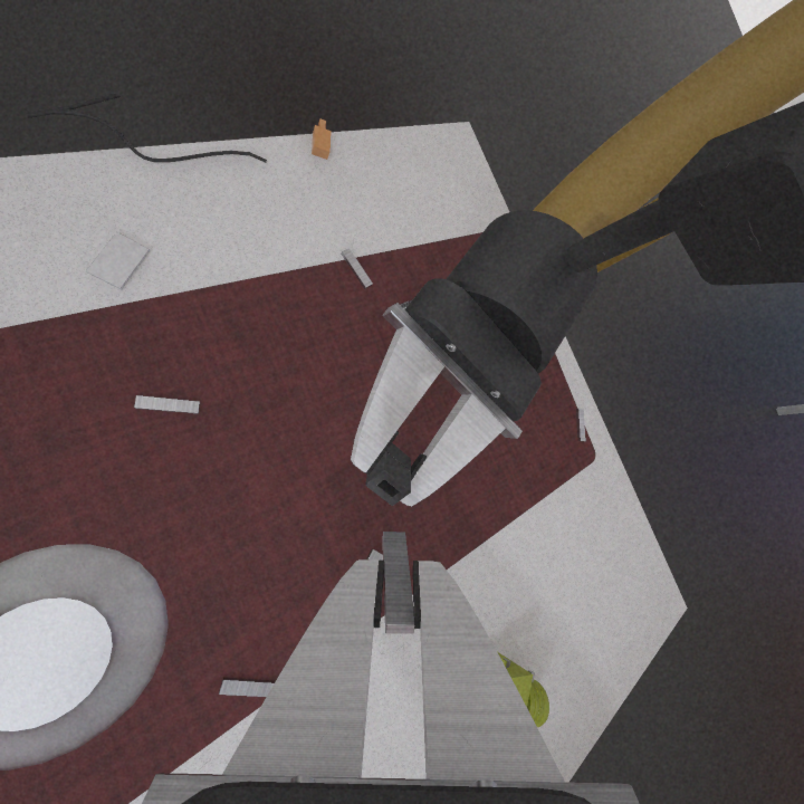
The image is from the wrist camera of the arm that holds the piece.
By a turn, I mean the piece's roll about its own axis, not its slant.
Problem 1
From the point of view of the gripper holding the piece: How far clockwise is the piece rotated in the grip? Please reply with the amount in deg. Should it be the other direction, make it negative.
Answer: +6
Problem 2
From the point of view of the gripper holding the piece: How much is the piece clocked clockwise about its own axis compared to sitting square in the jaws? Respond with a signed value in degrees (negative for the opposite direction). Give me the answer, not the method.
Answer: +6
